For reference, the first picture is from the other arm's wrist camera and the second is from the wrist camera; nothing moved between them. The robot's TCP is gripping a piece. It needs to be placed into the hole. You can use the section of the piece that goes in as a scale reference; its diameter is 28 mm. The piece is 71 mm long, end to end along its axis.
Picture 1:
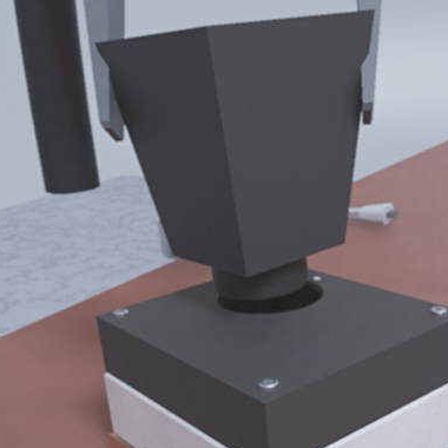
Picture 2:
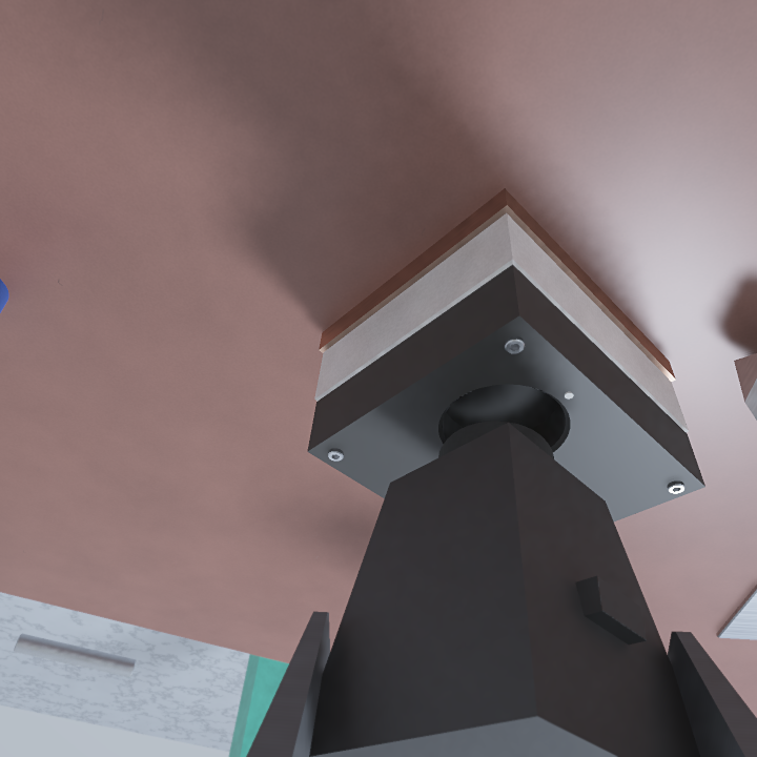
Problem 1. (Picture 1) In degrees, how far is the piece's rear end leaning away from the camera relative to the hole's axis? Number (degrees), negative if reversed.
0
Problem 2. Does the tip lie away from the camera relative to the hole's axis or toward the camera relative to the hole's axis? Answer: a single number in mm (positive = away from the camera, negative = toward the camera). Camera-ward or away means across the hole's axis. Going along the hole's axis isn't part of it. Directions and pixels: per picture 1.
-4.2
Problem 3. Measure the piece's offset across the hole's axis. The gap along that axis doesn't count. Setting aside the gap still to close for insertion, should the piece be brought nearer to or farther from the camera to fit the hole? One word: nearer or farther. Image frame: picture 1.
farther
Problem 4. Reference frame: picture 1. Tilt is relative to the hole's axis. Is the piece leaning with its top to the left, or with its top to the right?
Top to the left
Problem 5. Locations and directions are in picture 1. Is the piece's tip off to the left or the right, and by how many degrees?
The right, 2°
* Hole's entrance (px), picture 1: x=270, y=295
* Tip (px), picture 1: x=261, y=284
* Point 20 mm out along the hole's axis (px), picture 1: x=265, y=230
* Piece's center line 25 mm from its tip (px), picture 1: x=251, y=200
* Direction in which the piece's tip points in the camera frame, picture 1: [0.11, 0.93, 0.36]
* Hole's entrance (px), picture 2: x=503, y=429
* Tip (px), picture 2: x=495, y=456
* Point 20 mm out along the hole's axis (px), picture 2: x=509, y=497
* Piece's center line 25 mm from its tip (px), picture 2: x=498, y=546
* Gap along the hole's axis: 5.0 mm
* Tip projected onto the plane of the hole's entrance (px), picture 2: x=493, y=440
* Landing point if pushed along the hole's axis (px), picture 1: x=262, y=300
